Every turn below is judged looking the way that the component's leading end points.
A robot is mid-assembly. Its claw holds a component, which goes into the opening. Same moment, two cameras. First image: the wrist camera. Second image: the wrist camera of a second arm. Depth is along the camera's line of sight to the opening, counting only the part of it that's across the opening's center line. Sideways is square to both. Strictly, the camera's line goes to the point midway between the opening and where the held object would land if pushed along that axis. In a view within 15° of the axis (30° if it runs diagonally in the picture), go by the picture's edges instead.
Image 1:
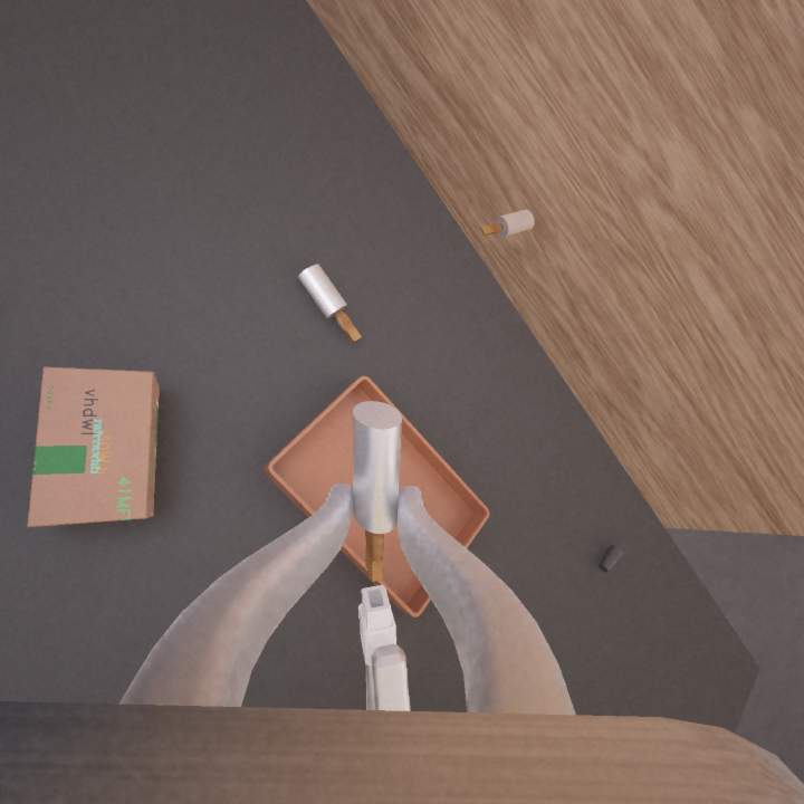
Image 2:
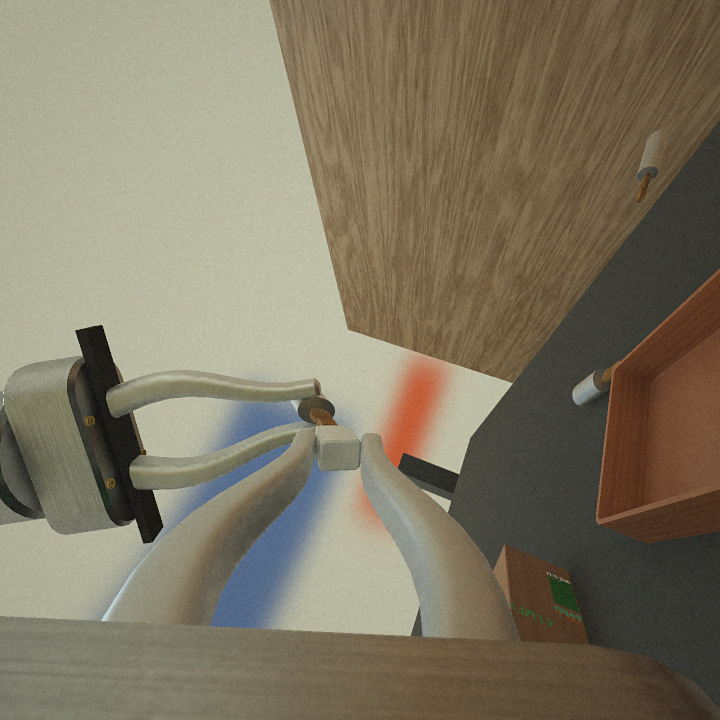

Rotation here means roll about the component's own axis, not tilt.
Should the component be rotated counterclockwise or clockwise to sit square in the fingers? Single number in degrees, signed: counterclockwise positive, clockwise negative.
-21
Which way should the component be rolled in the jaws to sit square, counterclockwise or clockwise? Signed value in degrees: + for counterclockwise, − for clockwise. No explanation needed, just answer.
-21
